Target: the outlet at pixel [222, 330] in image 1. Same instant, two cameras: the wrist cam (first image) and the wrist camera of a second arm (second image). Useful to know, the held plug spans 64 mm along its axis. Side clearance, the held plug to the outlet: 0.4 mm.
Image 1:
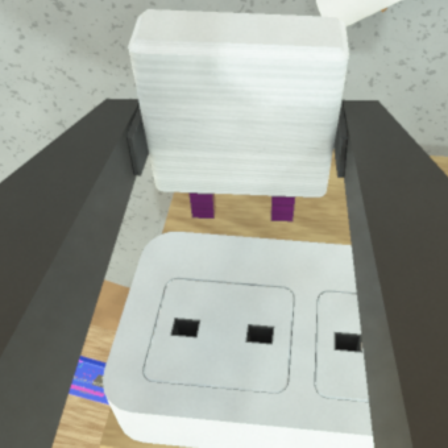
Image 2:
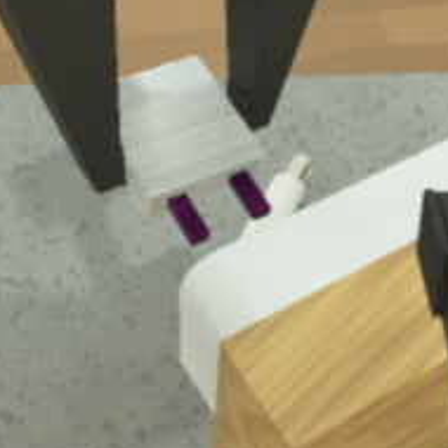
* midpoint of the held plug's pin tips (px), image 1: (243, 215)
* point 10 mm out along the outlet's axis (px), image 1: (220, 313)
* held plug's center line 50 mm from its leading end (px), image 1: (241, 80)
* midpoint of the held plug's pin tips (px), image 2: (232, 227)
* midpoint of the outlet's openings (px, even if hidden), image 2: (278, 268)
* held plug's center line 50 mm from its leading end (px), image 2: (158, 112)
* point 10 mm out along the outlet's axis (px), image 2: (259, 242)
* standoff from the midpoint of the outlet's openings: 29.1 mm
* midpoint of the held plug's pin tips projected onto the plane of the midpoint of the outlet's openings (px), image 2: (284, 299)
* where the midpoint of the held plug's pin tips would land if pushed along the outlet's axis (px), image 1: (245, 272)
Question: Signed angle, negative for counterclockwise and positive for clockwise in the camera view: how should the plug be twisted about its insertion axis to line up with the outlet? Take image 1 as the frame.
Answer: 4°
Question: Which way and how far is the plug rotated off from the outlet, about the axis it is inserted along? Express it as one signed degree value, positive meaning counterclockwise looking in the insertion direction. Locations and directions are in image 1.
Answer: +4°
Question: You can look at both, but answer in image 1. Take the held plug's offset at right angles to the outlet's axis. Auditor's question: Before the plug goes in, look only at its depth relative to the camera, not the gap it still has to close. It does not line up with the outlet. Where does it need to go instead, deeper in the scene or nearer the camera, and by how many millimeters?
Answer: Nearer the camera, 18.9 mm
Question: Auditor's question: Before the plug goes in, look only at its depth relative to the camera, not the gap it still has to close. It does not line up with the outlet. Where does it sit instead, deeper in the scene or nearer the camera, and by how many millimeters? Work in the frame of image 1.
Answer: Deeper in the scene, 18.9 mm
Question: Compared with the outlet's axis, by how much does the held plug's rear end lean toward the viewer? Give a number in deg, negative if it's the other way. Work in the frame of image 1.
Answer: 3
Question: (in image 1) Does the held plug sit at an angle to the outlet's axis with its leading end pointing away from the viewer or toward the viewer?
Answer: away
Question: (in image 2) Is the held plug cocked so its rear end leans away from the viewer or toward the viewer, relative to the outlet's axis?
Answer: toward
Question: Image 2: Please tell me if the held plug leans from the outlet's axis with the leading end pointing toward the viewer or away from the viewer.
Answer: away
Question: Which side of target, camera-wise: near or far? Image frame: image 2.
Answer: Far.
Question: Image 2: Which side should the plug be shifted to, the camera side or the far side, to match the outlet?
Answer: The camera side, 20.2 mm.
